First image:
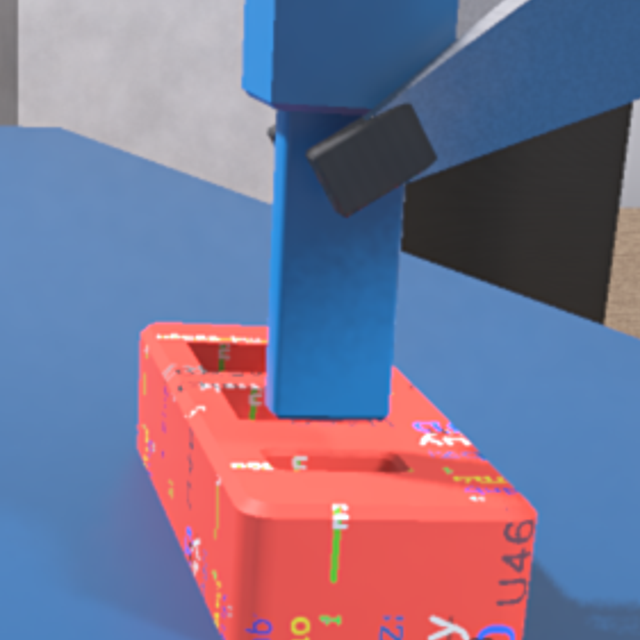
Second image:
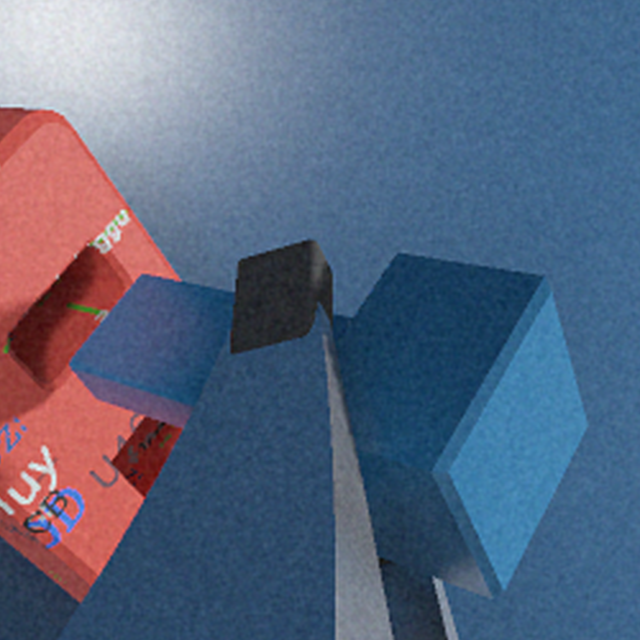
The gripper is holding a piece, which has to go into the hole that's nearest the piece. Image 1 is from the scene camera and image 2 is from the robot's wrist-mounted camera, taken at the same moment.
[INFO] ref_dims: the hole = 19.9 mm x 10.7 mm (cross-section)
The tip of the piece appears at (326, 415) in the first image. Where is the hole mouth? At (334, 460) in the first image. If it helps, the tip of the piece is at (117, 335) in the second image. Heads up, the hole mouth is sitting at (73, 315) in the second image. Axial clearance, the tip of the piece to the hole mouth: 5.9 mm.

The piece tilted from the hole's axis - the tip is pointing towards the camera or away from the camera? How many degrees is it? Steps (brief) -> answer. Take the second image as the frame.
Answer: Tip at (117, 335)
50 mm back along its center line: (409, 414)
If it were straight, that would be at (402, 409)
The difference has a component of 8.2 px away from the camera
At about 4.7 px/mm, that's 8.2 / 4.7 = 1.7 mm
Its rear end leans asin(1.7 / 50) = 2° that way, so its tip points towards the camera
Final answer: towards, 2°
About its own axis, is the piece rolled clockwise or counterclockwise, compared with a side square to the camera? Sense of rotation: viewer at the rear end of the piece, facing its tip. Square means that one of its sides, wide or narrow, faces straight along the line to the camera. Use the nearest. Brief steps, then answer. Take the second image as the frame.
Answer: Across its tip, its midline runs from (83, 377) to (150, 294)
Square to the camera, that would run from (102, 389) to (132, 280)
So it's rolled about 30° clockwise
Final answer: clockwise
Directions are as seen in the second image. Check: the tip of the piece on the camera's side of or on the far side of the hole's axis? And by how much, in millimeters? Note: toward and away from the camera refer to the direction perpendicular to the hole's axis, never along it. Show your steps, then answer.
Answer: The second image: tip at (117, 335), hole at (73, 315)
The first image: tip at (326, 415), hole at (334, 460)
Let g be the gap along the axis, d the offset away from the second image's camera, and s the offset downward in the second image
s ≈ 1.3 mm
In the second image it looks 6.6 mm out along the axis: 0.62 g + 0.79 d - 0.01 s = 6.6
In the first image it looks 6.6 mm out along the axis: 0.96 g + 0.19 d + 0.18 s = 6.6
Solving: g = 5.9 mm, d = 3.7 mm
Final answer: far side, 3.7 mm
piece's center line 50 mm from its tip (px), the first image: (344, 68)
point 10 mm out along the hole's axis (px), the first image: (339, 395)
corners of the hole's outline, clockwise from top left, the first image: (264, 449), (389, 451), (406, 471), (276, 468)
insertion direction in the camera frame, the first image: [-0.09, 0.90, 0.43]
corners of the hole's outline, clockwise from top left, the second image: (95, 239), (133, 290), (51, 390), (7, 342)
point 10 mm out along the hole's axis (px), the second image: (118, 326)
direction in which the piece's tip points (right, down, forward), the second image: [-0.79, -0.21, 0.57]
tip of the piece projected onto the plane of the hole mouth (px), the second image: (92, 328)
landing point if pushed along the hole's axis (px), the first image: (324, 452)
